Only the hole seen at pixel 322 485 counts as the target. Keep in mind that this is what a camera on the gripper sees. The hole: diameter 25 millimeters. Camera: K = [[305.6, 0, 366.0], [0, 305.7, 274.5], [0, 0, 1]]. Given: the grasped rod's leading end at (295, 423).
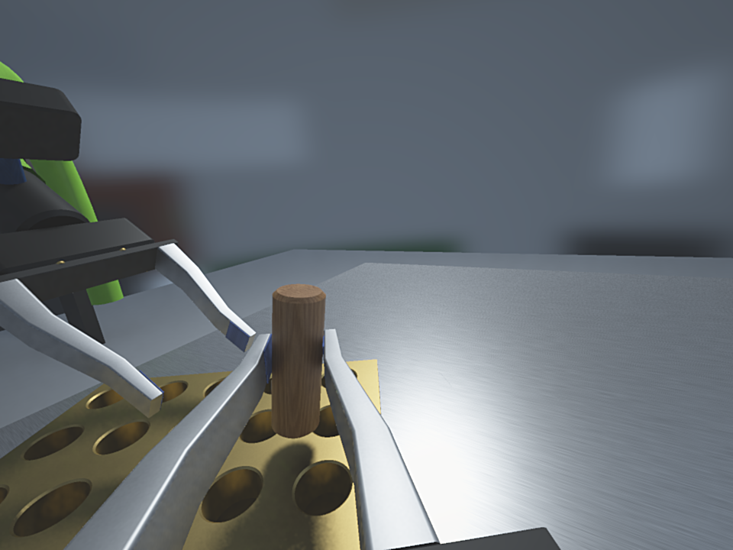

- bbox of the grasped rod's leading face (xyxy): [275, 410, 315, 438]
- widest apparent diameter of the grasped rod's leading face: 40 px
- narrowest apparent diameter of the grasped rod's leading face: 28 px
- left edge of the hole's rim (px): (294, 495)
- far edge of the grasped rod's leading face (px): (294, 410)
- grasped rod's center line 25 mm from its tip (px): (297, 381)
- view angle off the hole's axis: 42°
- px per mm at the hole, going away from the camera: 2.0
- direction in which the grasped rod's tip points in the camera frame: [-0.08, 0.96, 0.25]
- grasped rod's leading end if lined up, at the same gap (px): (319, 463)
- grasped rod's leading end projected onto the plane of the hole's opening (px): (299, 442)
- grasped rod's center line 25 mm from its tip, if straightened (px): (288, 381)
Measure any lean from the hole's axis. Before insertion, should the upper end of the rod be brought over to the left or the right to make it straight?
left
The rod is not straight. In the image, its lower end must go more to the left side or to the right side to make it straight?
right
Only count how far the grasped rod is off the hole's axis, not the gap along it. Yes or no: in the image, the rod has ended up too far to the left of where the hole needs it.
Yes
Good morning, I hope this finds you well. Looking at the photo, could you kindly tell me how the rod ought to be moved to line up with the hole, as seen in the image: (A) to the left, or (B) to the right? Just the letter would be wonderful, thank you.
B
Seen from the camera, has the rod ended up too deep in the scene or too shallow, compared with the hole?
Too deep
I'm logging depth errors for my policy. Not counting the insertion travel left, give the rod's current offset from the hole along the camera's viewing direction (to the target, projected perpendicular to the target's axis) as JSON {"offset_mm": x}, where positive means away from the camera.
{"offset_mm": 29.1}
